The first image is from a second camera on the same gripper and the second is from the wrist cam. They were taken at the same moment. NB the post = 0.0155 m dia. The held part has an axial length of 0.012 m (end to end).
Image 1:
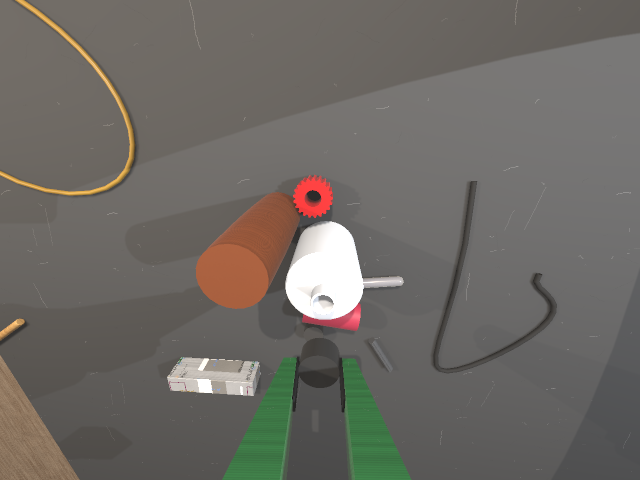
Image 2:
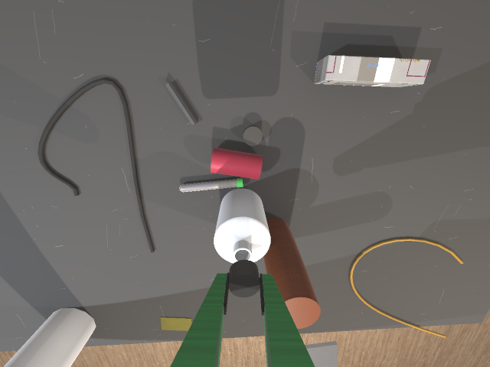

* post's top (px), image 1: [323, 304]
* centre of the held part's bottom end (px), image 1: [320, 352]
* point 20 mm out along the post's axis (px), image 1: [321, 326]
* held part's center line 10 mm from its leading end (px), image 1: [319, 368]
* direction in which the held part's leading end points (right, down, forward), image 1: [0.07, -0.32, 0.94]
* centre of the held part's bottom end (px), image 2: [243, 270]
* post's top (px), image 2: [242, 255]
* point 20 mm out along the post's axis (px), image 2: [243, 274]
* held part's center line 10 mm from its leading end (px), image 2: [244, 283]
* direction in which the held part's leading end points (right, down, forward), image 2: [-0.05, -0.38, 0.92]
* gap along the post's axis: 27 mm
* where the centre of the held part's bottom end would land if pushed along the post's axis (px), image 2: [243, 244]
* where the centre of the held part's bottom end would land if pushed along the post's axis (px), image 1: [322, 319]

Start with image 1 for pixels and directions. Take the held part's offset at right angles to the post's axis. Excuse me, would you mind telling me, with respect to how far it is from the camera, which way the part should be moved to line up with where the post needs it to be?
Nearer the camera

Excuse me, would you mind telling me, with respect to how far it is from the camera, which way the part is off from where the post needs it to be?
Too far from the camera

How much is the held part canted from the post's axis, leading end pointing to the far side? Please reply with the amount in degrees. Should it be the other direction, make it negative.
2
